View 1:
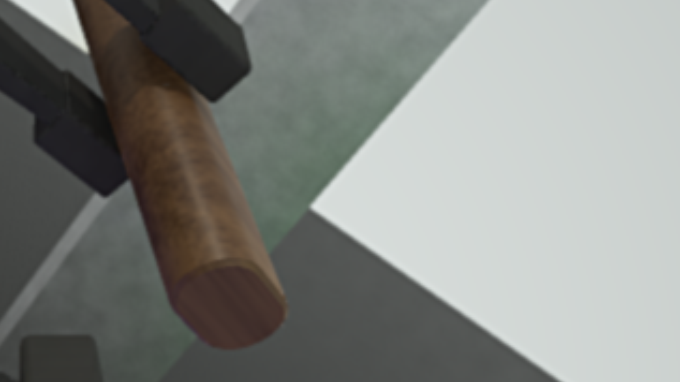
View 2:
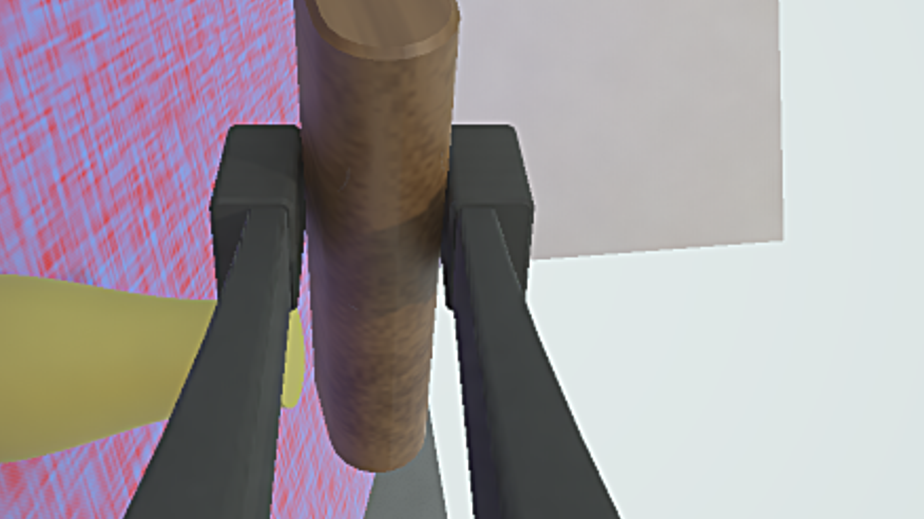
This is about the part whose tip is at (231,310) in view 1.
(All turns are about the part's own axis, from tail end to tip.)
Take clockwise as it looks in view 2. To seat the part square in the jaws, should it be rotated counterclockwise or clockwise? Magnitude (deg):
clockwise, 14 deg
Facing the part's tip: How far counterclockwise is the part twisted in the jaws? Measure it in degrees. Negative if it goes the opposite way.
-14
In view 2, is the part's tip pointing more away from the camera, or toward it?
away
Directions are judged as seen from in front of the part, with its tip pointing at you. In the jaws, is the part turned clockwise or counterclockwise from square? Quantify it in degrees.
clockwise, 14 deg
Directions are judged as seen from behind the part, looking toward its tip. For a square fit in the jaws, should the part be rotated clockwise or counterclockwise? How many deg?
clockwise, 14 deg
